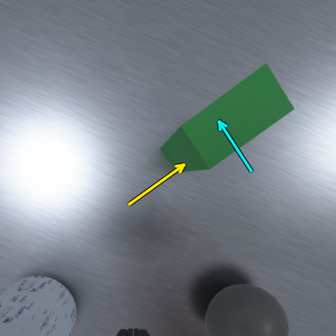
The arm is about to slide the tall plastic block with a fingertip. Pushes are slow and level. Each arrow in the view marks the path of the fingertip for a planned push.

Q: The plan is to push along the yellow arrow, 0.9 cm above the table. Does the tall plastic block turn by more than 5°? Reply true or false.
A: true
